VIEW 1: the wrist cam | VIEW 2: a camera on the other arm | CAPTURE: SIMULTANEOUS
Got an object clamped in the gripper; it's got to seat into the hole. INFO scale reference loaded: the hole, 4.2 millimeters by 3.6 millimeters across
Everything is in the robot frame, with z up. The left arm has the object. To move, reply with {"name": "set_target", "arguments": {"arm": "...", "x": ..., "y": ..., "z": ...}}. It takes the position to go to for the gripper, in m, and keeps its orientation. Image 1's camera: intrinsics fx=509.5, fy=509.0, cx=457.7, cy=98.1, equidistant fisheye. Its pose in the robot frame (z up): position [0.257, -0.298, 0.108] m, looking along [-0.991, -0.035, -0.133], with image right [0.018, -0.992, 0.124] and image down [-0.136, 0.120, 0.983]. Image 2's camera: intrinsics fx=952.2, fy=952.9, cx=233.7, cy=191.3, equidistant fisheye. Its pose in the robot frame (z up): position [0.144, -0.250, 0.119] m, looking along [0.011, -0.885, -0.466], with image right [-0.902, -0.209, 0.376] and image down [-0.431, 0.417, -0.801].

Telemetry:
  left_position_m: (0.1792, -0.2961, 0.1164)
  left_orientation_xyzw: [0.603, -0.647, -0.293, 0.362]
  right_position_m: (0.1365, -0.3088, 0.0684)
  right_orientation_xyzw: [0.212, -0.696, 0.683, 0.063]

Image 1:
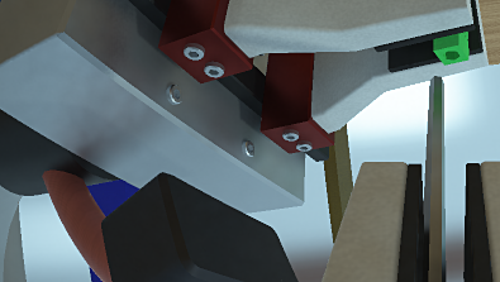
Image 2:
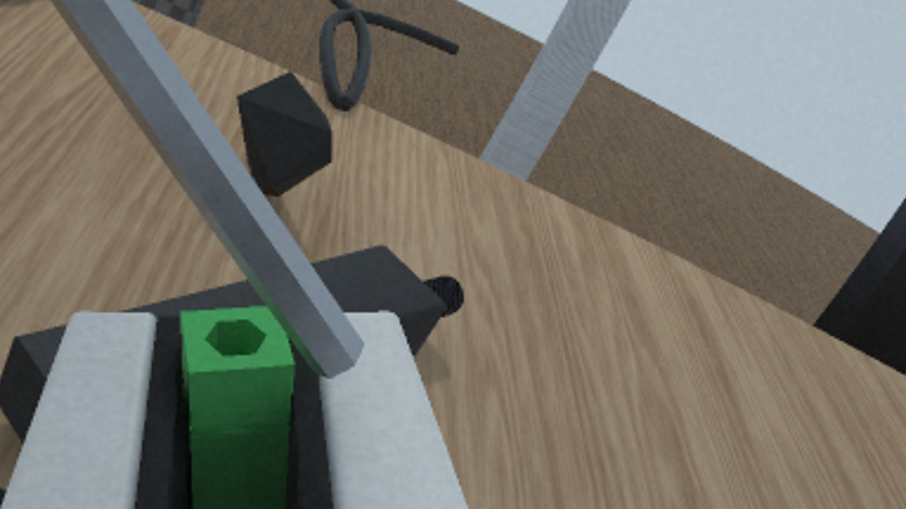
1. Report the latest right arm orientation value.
[0.212, -0.696, 0.683, 0.063]

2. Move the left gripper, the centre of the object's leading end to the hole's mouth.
{"name": "set_target", "arguments": {"arm": "left", "x": 0.1853, "y": -0.3002, "z": 0.1117}}
